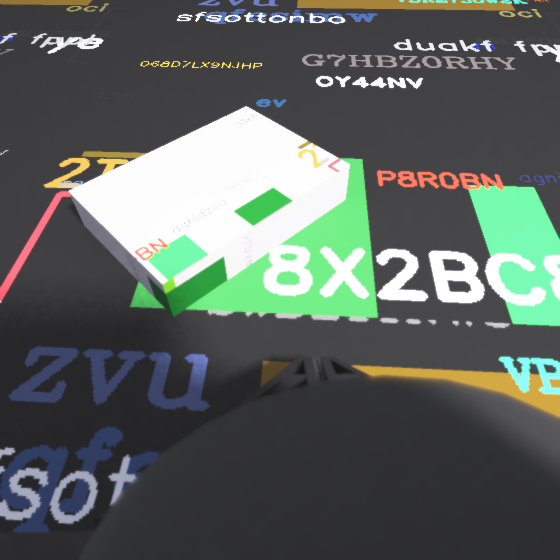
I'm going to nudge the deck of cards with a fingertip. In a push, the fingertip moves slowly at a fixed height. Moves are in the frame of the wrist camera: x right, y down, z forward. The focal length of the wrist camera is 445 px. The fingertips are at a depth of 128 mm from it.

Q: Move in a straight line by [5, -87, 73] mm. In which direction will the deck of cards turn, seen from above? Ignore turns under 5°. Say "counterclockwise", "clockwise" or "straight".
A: counterclockwise

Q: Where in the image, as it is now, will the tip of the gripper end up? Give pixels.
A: [313, 148]
